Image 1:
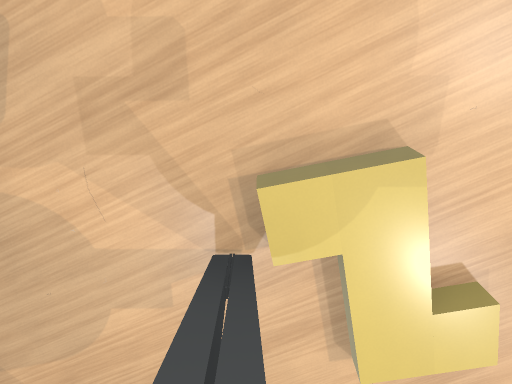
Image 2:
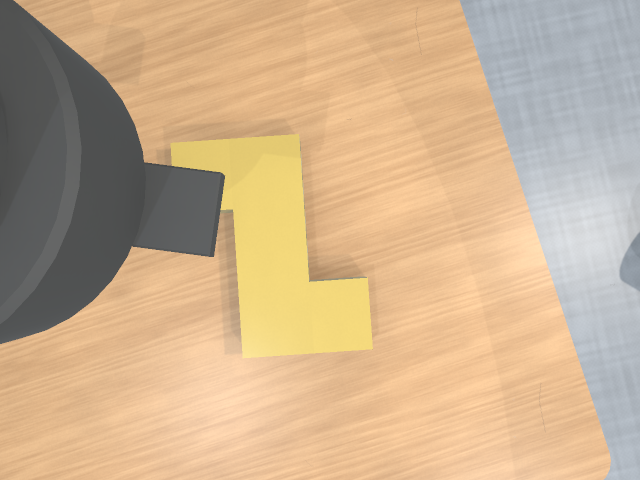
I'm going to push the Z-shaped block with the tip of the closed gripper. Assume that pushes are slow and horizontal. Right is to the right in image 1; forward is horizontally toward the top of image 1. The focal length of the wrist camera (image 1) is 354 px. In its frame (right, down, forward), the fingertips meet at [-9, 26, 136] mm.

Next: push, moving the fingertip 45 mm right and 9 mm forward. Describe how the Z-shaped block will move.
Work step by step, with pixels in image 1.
The push goes from [232, 258] to [351, 237].
In image 1, it goes mostly right.
The center of mass is at [382, 274]. Projected to the push's height, it's at [379, 270].
The push's line passes above the center of mass.
Pushing right, above the center of mass, turns it clockwise.
Answer: It slides, and turns clockwise by about 20° (seen from above).
